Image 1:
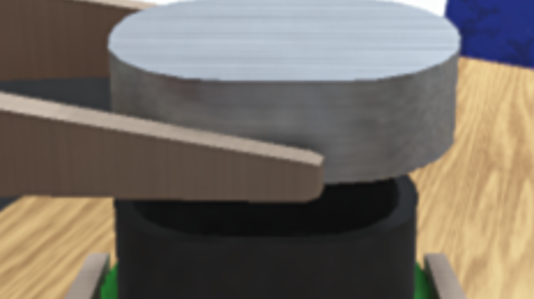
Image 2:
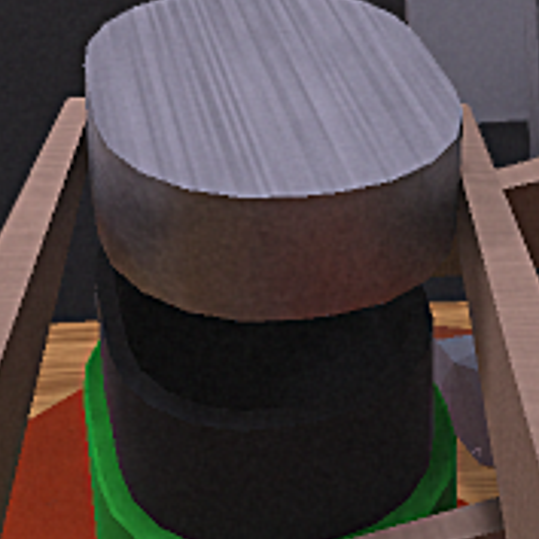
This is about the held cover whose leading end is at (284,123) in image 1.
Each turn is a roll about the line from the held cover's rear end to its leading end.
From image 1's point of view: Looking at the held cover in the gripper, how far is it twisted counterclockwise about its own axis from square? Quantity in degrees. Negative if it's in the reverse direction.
13.1
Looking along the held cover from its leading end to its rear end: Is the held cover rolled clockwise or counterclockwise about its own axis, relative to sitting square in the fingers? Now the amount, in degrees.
Clockwise, 13.1°
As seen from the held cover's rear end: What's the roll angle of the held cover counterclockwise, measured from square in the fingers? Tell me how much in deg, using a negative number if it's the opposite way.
13.1
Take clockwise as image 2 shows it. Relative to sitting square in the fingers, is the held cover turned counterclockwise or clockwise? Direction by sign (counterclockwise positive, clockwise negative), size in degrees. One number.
13.1
